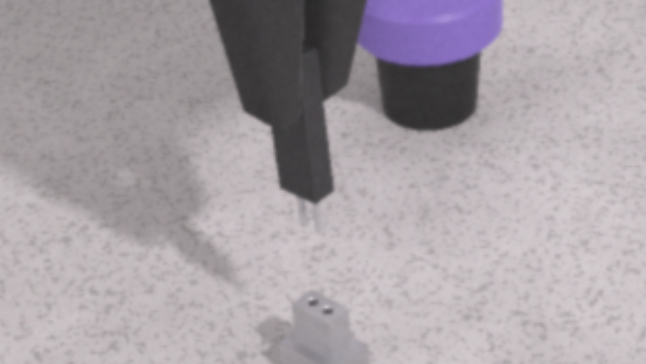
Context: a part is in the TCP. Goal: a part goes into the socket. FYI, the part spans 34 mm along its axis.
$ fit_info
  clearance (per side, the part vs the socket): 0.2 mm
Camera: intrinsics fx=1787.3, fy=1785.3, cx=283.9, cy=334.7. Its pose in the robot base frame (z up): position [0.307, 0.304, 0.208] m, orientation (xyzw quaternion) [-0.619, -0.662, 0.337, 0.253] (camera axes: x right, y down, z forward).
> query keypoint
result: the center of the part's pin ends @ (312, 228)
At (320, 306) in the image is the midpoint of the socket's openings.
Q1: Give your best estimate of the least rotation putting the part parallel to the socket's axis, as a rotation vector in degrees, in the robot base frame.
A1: [-2, 1, 0]
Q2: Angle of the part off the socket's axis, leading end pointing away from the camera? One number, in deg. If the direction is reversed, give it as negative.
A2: -1.3
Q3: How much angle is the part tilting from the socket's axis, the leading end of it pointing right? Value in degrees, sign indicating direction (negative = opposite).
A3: 2.0
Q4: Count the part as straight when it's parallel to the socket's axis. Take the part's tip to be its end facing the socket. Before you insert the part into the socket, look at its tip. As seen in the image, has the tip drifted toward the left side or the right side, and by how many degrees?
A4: The right side, 2.0 degrees
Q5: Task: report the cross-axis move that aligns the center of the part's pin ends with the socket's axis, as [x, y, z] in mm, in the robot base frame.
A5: [0.7, 0.2, 0.0]
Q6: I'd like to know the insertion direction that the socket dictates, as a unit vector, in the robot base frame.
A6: [0.00, 0.00, -1.00]
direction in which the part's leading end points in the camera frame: [0.12, 0.77, 0.63]
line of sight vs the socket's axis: 50.7°
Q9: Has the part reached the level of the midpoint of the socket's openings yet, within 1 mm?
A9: no
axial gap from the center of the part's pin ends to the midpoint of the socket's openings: 1.60 cm
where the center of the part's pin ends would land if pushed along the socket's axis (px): (318, 303)
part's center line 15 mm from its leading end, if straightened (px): (305, 152)
